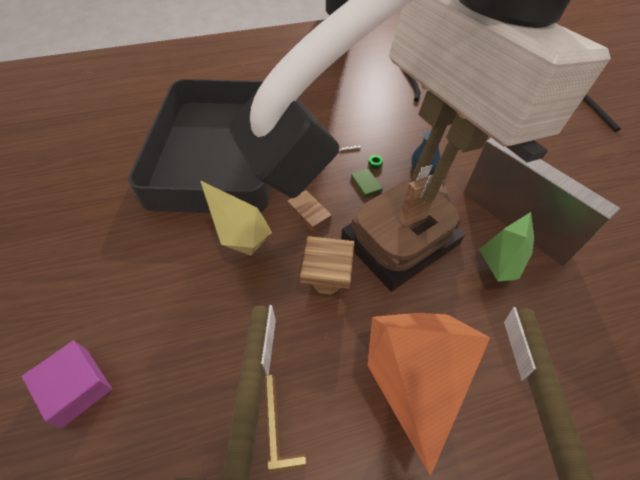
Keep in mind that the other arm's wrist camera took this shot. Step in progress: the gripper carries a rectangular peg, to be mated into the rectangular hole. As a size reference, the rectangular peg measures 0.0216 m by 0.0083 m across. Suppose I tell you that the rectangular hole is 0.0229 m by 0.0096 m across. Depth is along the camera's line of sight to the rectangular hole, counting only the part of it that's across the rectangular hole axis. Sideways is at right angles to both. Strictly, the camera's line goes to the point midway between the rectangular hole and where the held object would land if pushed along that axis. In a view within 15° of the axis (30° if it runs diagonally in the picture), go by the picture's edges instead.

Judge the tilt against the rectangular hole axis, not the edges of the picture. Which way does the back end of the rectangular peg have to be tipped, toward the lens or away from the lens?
Toward the lens

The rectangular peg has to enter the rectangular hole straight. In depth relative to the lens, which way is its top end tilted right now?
Away from the lens

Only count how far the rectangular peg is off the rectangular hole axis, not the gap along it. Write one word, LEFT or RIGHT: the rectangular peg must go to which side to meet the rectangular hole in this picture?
RIGHT

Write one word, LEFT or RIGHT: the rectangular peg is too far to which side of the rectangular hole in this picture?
LEFT

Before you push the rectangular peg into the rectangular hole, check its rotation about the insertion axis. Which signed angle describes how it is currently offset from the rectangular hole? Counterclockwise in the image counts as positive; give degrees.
-7°

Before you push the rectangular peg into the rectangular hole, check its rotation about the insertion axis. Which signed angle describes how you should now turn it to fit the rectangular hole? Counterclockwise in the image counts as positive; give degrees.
+7°

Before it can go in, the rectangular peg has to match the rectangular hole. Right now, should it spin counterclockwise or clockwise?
counterclockwise
